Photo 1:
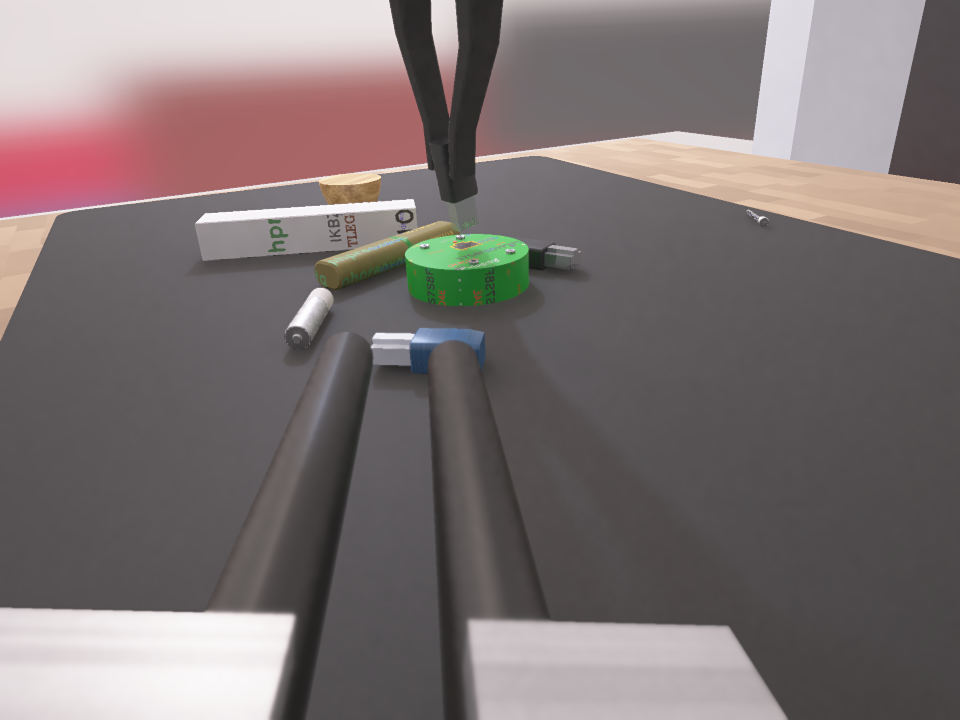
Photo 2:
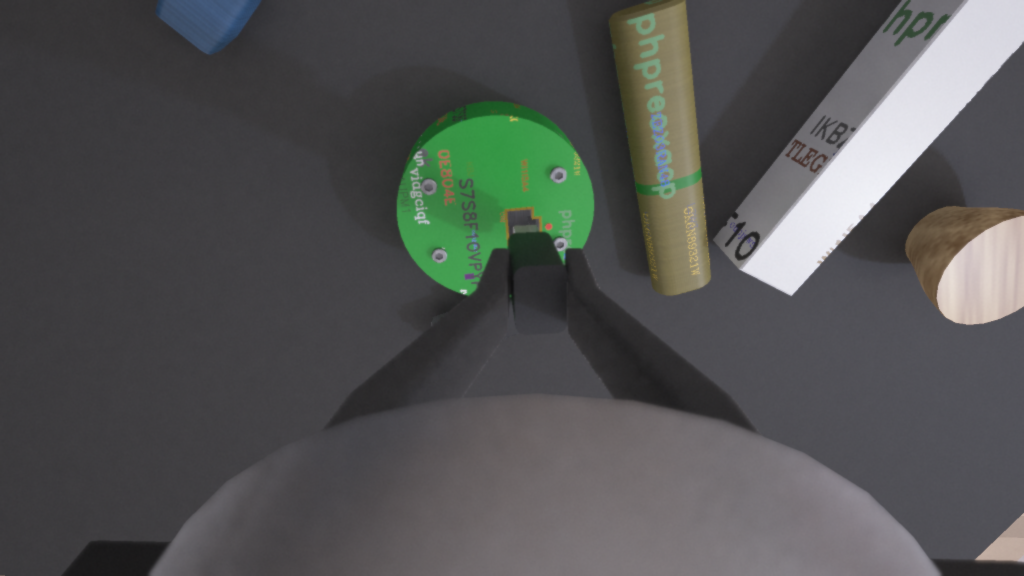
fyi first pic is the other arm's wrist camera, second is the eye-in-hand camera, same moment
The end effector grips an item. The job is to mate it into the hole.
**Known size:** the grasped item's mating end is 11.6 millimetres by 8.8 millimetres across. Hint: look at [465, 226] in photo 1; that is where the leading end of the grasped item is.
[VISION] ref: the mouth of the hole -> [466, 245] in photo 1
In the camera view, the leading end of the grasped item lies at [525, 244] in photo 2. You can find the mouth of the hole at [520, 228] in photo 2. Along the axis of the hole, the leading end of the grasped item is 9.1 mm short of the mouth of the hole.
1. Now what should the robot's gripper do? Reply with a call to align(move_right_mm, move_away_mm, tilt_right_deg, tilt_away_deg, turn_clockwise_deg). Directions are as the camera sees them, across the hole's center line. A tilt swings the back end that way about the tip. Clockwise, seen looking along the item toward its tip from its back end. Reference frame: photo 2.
align(-0.5, -0.8, -1, 10, -2)
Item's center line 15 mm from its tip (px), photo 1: [459, 196]
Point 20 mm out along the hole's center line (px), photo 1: [463, 204]
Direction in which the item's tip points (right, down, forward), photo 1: [0.17, 0.83, 0.54]
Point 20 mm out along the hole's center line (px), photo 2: [527, 260]
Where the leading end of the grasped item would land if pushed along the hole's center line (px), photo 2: [522, 230]
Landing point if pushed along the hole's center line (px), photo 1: [466, 245]
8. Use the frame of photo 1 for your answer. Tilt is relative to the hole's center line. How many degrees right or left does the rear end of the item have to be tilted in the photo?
8° right.
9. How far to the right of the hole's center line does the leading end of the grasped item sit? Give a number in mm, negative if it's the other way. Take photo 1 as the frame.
0
